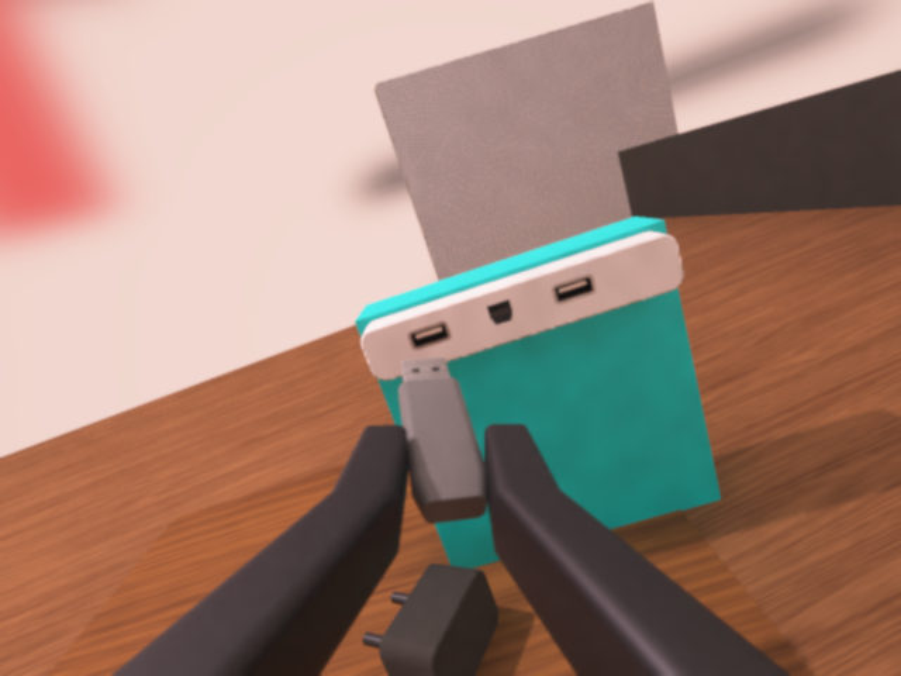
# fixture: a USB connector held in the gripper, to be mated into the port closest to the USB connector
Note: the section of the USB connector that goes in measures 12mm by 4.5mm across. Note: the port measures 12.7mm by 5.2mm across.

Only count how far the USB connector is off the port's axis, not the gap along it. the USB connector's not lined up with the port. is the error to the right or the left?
to the left
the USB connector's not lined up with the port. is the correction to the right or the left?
to the right
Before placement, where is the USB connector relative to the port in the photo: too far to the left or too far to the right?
It's too far to the left.
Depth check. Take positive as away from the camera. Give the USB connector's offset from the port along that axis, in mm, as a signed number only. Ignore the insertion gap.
-3
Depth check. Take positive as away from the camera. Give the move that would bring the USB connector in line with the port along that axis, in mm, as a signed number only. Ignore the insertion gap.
+3
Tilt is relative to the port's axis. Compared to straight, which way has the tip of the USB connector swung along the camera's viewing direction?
Toward the camera
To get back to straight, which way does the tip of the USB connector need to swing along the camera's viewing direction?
Away from the camera
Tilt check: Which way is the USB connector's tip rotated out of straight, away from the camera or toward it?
The tip is rotated 13° toward the camera.
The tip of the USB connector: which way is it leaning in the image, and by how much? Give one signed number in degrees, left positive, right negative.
10°
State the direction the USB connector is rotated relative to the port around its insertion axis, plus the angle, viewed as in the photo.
clockwise, 18°
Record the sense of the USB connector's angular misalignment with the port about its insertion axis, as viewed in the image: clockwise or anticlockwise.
clockwise
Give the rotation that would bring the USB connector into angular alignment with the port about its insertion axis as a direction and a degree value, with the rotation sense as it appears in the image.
anticlockwise 18 deg
